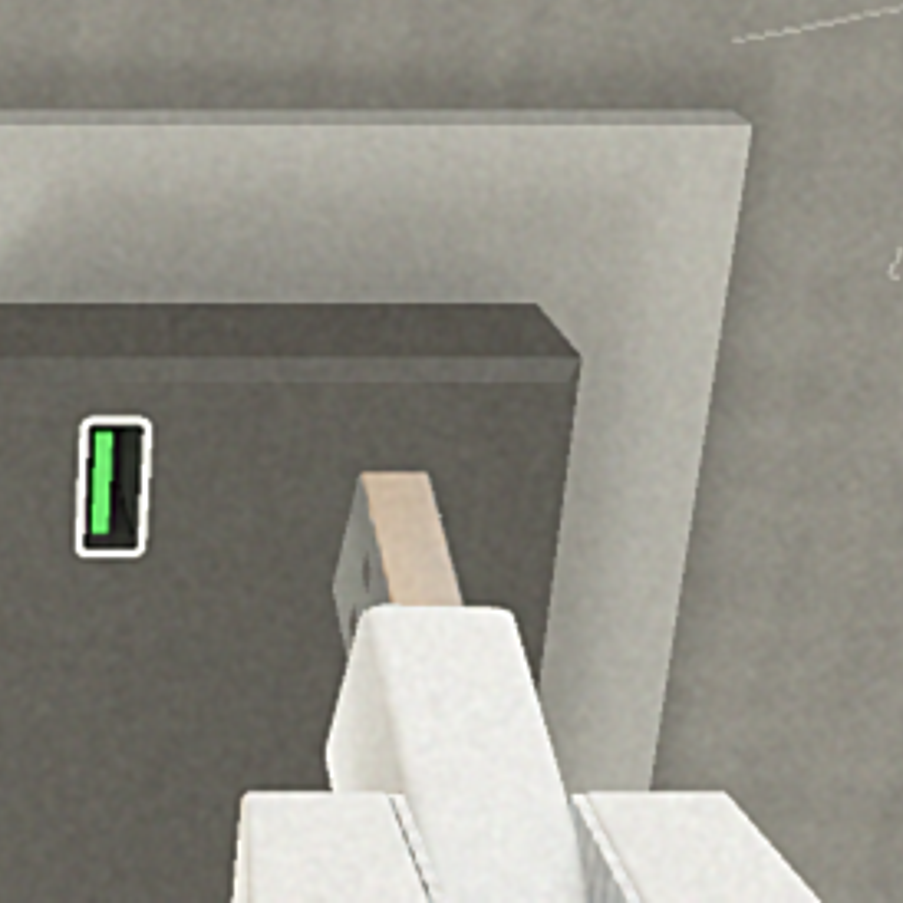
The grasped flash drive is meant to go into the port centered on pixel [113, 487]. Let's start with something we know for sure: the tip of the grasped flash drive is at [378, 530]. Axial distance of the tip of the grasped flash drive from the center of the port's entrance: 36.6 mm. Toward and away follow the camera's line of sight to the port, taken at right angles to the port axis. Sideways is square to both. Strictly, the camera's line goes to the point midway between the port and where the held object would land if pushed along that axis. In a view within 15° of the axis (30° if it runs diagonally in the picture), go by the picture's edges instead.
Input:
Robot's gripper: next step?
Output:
Tilt the grasped flash drive's rear end 9° right and 19° towards the camera, pivoting on its tip. Move the grasped flash drive 17.6 mm left and 10.7 mm away from the camera. Then slide it straight in.
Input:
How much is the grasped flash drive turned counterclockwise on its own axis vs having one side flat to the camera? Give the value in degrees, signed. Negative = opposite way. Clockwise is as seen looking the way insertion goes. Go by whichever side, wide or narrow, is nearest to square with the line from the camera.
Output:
-18
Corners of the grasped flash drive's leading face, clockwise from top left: [359, 469], [428, 470], [397, 588], [331, 587]
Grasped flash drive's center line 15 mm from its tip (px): [424, 722]
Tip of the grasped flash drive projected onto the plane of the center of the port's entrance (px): [268, 314]
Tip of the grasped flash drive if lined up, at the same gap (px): [180, 739]
